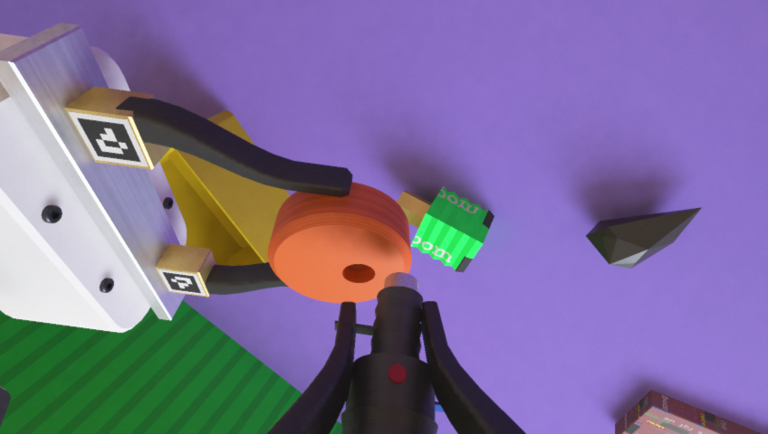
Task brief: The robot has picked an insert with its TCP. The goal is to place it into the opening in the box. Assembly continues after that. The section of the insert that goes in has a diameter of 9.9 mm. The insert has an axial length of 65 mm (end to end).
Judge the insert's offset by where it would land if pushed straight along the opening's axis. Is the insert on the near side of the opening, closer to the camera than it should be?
Yes
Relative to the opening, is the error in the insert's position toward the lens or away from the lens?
Toward the lens
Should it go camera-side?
No.
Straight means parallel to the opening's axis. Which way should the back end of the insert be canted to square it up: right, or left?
It should be canted right.
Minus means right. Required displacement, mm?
13.1 mm
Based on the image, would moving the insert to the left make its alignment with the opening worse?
No
